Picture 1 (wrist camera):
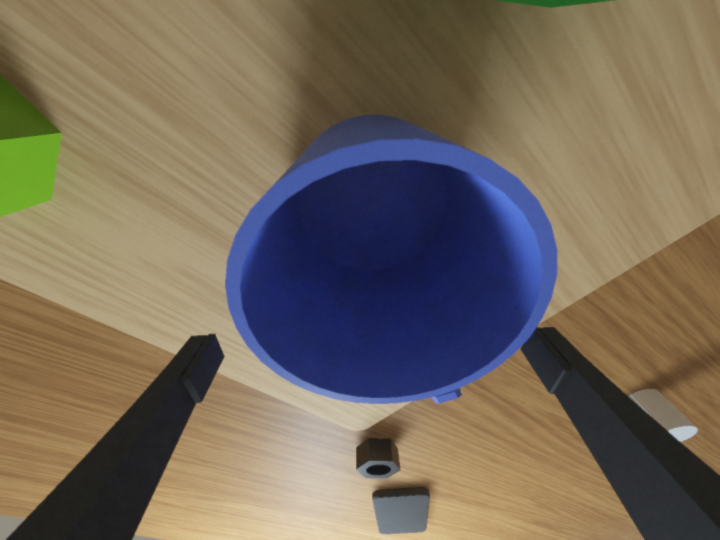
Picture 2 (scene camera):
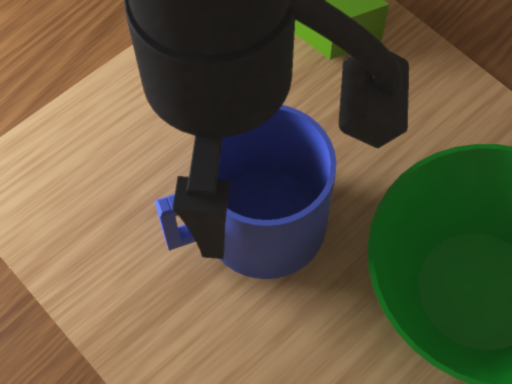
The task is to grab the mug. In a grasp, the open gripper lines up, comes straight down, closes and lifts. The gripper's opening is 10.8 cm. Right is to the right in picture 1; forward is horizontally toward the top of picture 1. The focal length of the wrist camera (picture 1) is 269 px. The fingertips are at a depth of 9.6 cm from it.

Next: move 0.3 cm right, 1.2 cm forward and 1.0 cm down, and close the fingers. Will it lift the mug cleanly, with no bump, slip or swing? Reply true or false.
true

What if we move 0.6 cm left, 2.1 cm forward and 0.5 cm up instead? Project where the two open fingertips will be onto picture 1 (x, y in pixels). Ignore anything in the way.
(174, 308) and (539, 300)

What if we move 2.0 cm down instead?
(240, 307) and (499, 302)

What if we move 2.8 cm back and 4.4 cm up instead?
(182, 538) and (575, 527)

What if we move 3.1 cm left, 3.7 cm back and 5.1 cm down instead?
(221, 322) and (406, 317)

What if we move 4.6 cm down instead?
(259, 272) and (475, 268)

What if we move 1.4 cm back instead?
(230, 370) and (510, 363)

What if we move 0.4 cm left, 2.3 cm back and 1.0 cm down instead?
(236, 363) and (486, 357)
